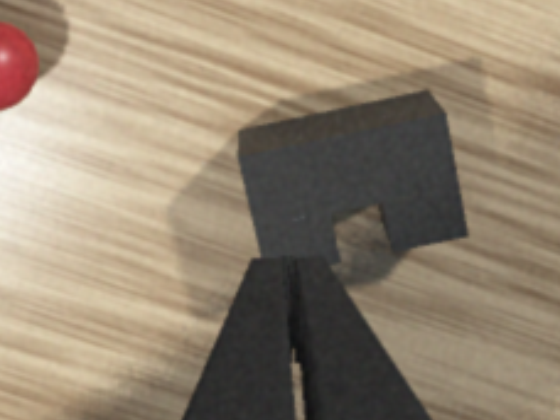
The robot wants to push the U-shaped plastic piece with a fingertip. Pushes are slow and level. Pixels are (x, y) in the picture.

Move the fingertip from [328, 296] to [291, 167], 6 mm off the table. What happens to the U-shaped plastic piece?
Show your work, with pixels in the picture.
In the picture, it goes mostly up.
The center of mass is at [348, 177]. Projected to the push's height, it's at [345, 168].
The push's line passes left of the center of mass.
Pushing up, left of the center of mass, turns it clockwise.
Answer: It slides, and turns clockwise by about 40° (seen from above).
